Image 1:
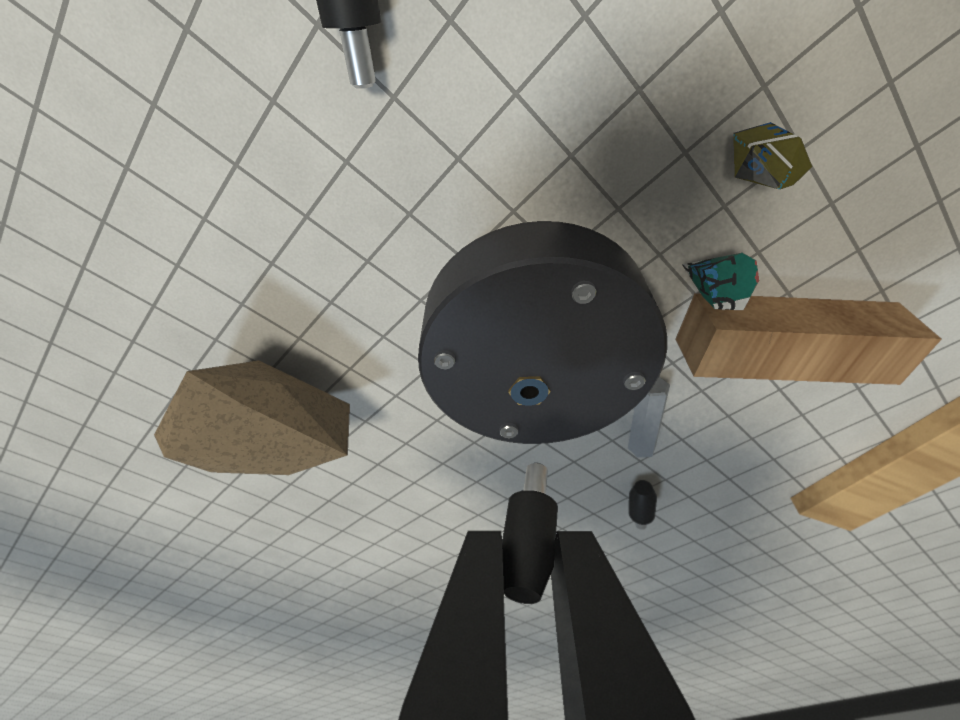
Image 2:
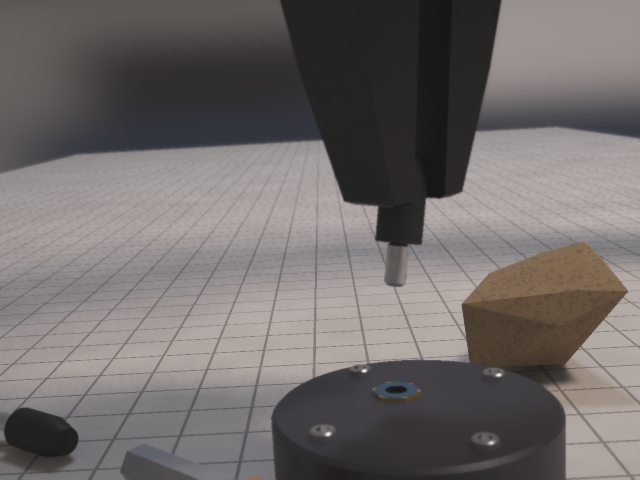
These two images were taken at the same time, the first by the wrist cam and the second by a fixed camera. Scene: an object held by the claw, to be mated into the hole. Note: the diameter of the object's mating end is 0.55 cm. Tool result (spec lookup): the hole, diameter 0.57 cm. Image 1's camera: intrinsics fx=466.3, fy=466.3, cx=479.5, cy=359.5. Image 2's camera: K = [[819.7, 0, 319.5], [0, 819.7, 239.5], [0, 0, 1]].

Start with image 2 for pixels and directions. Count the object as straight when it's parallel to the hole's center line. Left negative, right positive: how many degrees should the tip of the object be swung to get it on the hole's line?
7°
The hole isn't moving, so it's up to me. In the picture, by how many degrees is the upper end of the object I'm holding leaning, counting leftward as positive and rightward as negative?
-7°
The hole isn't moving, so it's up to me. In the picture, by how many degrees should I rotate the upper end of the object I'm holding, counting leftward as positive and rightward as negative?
7°
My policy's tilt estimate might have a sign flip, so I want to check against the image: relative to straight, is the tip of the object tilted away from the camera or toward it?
The tip is tilted toward the camera.
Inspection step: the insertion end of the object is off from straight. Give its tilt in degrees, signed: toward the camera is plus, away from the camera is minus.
8°
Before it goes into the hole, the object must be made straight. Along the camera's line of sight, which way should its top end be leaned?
Toward the camera
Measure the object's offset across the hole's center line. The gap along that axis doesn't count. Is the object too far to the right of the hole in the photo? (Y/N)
Y
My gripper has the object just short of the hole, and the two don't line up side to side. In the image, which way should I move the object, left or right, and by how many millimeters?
Left, 0.7 mm
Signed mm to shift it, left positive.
0.7 mm
